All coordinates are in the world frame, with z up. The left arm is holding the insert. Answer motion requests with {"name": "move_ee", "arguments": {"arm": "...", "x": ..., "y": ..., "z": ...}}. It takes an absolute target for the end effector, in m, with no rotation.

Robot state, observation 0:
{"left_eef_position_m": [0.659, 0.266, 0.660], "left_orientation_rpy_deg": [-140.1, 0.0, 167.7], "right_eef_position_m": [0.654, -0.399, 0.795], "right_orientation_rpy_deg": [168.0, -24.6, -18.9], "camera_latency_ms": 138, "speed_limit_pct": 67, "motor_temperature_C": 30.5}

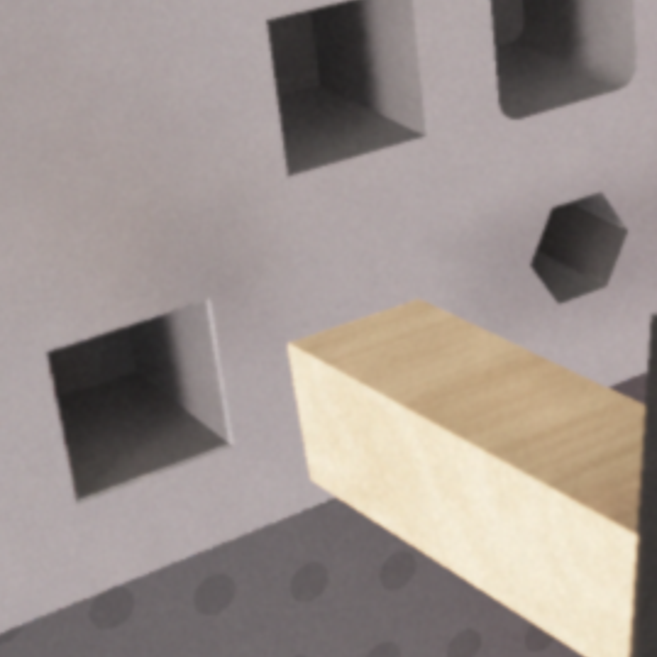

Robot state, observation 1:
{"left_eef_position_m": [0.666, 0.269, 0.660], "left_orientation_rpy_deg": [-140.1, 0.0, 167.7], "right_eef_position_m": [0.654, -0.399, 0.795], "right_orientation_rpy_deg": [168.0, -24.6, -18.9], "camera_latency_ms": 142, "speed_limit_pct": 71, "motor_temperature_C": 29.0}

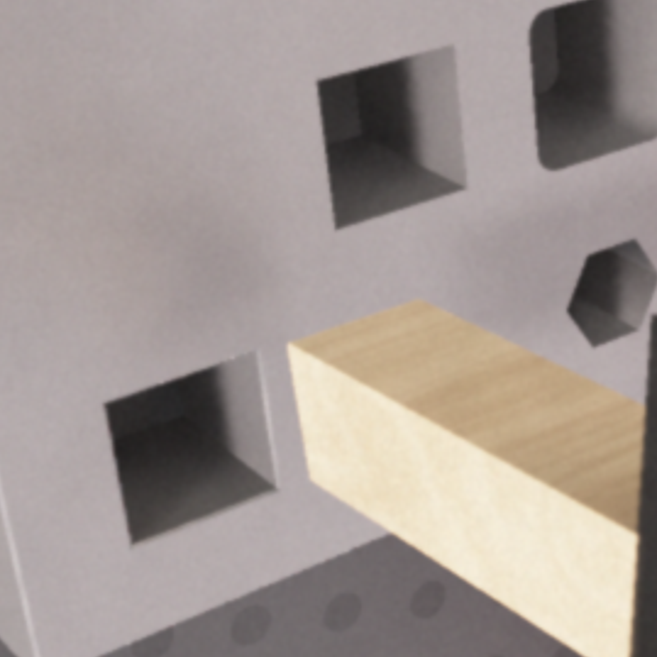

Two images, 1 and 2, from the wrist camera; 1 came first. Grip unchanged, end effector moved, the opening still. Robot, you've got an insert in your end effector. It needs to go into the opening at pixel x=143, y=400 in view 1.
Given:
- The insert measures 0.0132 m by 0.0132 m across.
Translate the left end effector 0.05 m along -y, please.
{"name": "move_ee", "arguments": {"arm": "left", "x": 0.666, "y": 0.219, "z": 0.660}}

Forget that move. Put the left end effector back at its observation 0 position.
{"name": "move_ee", "arguments": {"arm": "left", "x": 0.659, "y": 0.266, "z": 0.660}}
